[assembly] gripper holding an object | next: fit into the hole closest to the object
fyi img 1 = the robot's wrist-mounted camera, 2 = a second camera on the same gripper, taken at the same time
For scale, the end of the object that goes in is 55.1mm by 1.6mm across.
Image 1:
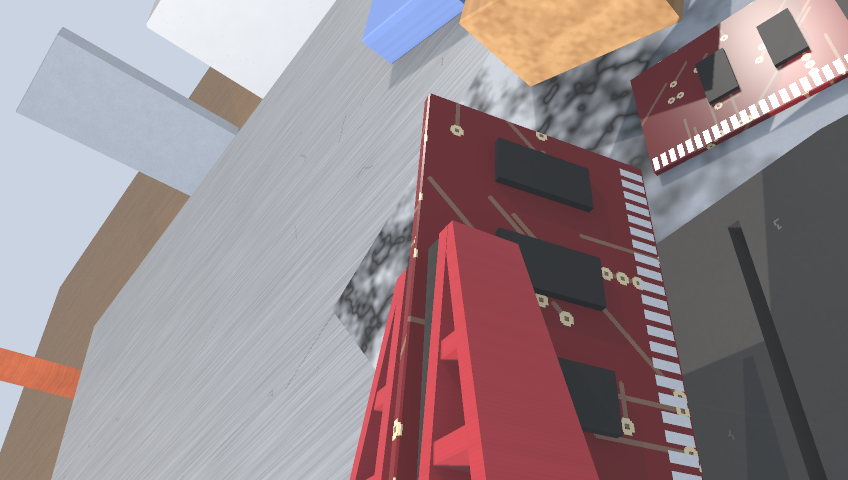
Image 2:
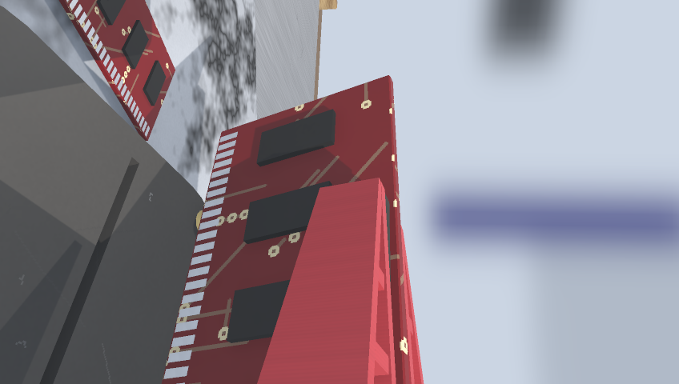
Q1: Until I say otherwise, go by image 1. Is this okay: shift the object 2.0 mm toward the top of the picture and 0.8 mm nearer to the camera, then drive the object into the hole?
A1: No. That move goes the wrong way. Tilt the object's rear end 5.0 degrees nearer to the camera, pivoting on its leading end. Shift the object 2.0 mm toward the bottom of the picture and 0.8 mm nearer to the camera. Then guide it straight in.
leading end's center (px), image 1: (673, 352)
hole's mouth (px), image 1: (792, 402)
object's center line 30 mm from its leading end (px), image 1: (428, 287)
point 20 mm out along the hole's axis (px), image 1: (671, 370)
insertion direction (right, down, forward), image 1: [0.89, 0.27, 0.36]
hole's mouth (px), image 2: (80, 298)
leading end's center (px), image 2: (190, 273)
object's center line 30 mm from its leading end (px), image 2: (383, 231)
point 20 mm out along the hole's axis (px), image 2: (188, 285)
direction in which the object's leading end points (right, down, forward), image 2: [-0.91, 0.23, 0.35]
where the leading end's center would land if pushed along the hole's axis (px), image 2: (87, 287)
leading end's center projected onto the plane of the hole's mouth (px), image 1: (790, 385)

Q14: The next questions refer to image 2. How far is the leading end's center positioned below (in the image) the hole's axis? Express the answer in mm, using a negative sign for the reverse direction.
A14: -1.7

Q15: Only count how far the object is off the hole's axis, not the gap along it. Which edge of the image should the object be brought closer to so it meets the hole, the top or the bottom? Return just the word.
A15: bottom
